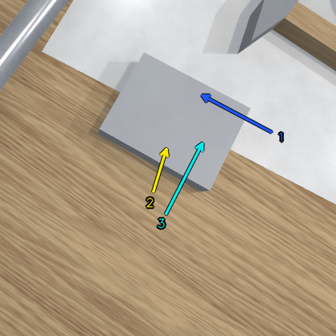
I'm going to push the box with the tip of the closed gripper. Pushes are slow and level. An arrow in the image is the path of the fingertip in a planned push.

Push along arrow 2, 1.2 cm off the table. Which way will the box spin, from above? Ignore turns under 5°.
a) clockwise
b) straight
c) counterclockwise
b

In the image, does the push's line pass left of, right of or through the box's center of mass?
Through it

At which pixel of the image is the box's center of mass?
(172, 121)

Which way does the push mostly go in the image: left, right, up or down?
up

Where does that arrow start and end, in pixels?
From (153, 191) to (166, 149)
